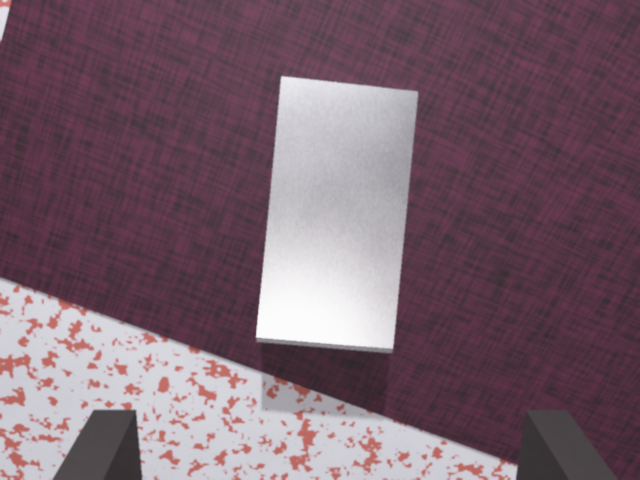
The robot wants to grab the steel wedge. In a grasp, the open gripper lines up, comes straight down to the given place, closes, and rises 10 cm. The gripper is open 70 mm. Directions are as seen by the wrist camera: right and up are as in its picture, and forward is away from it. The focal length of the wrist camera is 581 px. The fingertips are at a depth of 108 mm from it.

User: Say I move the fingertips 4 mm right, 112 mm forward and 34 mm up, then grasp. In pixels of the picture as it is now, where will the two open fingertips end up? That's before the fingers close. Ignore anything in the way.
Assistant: [242, 247] and [427, 249]

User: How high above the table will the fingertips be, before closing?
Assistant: 14 mm

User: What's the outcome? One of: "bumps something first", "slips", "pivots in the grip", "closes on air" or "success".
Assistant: success
